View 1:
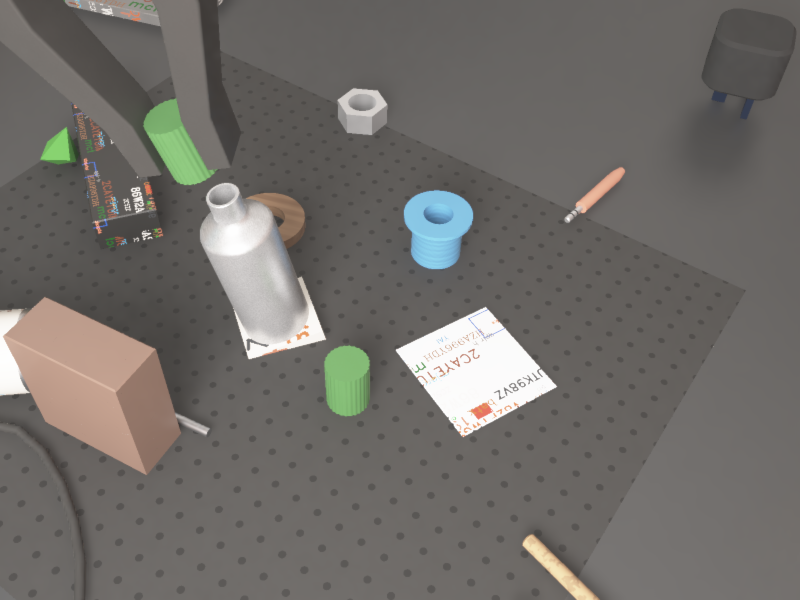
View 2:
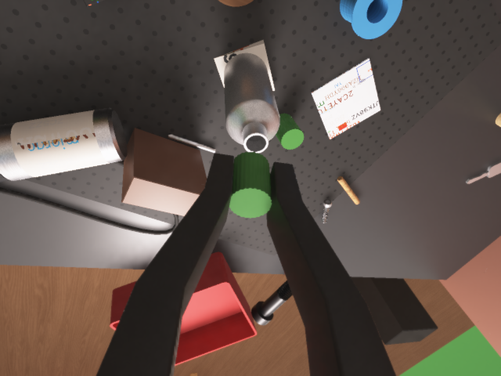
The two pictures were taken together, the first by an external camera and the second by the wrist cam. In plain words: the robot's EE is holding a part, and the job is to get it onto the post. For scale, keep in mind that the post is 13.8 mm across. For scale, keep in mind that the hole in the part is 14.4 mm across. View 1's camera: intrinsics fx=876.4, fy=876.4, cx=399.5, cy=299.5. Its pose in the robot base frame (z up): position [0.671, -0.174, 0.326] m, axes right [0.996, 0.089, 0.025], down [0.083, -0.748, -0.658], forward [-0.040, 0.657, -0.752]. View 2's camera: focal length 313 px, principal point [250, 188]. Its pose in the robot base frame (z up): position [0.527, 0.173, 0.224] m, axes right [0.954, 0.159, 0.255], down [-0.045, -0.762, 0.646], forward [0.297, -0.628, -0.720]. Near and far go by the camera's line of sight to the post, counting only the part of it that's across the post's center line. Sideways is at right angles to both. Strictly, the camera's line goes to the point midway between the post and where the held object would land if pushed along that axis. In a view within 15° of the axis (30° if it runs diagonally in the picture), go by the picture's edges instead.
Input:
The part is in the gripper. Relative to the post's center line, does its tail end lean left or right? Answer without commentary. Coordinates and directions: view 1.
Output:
Left
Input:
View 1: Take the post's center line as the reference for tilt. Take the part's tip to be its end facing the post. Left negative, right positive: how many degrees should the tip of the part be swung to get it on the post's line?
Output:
-3.9°
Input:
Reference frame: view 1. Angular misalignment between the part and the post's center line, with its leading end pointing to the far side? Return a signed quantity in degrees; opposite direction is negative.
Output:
-2.5
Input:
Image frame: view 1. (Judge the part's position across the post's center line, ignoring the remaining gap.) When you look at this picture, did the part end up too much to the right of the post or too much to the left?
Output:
left
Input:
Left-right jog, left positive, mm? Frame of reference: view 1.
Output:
-5 mm
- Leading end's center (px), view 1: [196, 167]
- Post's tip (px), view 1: [222, 194]
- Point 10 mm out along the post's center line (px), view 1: [214, 177]
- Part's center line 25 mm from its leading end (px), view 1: [169, 118]
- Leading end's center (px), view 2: [250, 166]
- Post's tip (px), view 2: [256, 143]
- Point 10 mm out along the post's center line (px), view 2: [257, 155]
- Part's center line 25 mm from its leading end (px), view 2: [250, 202]
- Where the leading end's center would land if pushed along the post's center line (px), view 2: [247, 145]
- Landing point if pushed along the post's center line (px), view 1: [211, 198]
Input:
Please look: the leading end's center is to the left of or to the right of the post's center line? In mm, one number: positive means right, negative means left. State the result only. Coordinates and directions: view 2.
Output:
-5
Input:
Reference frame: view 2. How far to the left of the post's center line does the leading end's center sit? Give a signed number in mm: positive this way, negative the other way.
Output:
5
